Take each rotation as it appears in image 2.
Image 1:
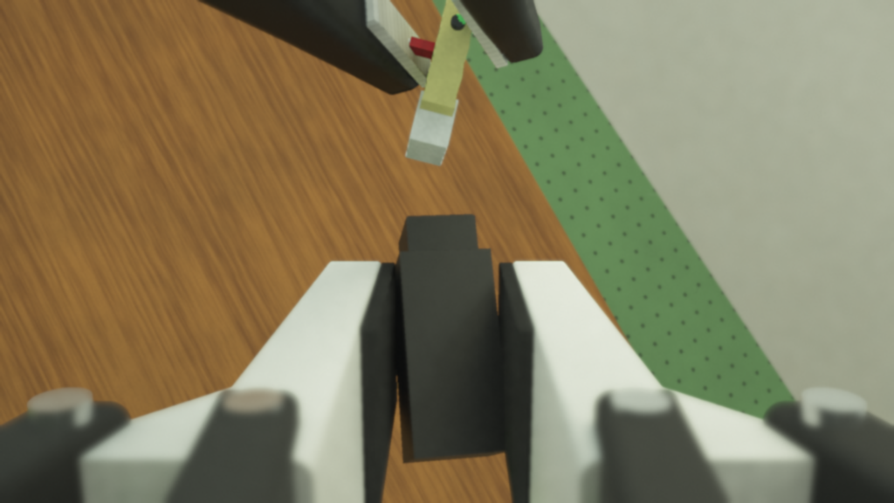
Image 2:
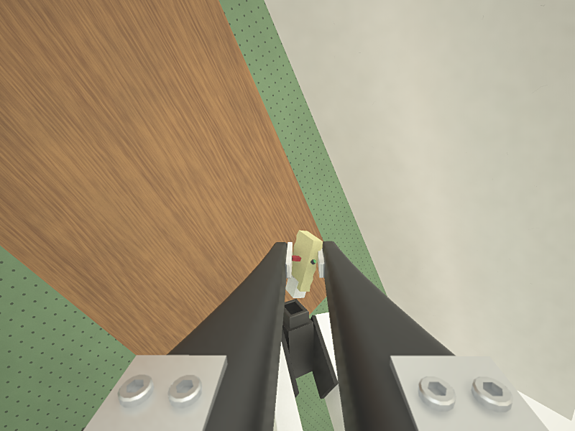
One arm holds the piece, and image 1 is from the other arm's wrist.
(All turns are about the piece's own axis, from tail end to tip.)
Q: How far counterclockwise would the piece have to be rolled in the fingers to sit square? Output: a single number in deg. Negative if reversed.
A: -30
